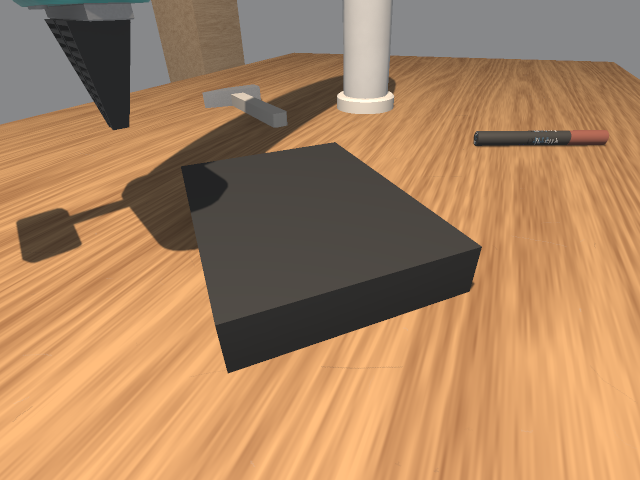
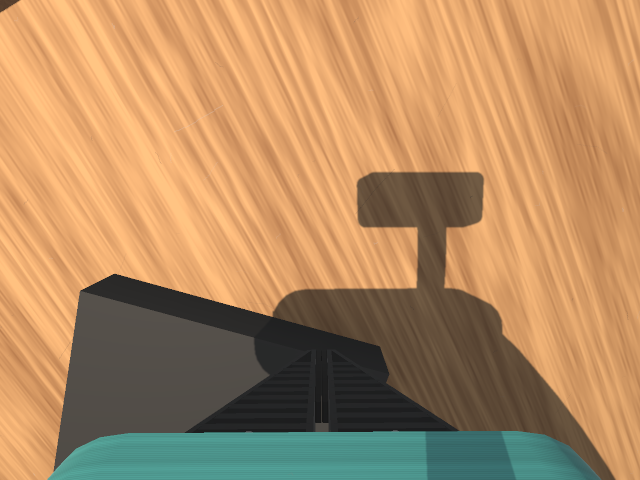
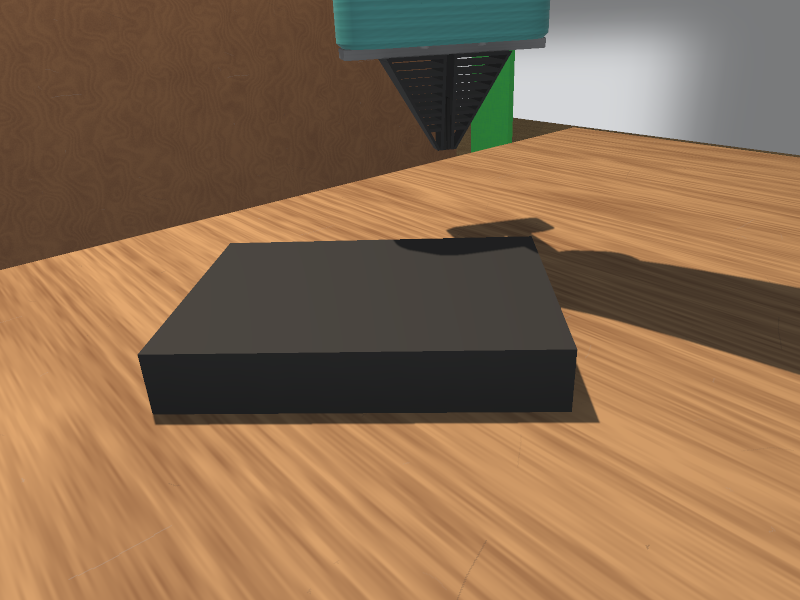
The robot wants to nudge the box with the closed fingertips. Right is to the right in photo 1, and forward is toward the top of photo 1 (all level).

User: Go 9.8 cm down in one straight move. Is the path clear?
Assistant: No
